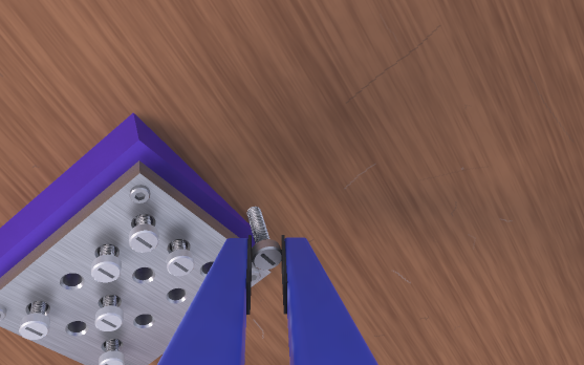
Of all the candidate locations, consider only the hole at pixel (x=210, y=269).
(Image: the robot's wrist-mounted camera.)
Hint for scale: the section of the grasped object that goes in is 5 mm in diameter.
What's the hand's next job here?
Move the grasped object 19.5 mm to the left and 28.0 mm away from the viewer. Then push it straight in.
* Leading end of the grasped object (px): (253, 211)
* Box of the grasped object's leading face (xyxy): [246, 206, 260, 217]
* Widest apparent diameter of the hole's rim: 18 px
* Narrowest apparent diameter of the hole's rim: 12 px
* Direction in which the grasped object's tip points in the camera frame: [-0.22, -0.50, 0.83]
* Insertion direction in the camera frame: [-0.23, -0.51, 0.83]
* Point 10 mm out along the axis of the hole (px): (214, 290)
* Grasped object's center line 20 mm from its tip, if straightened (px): (266, 252)
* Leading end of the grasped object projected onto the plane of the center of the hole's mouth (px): (250, 200)
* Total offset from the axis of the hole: 34.1 mm
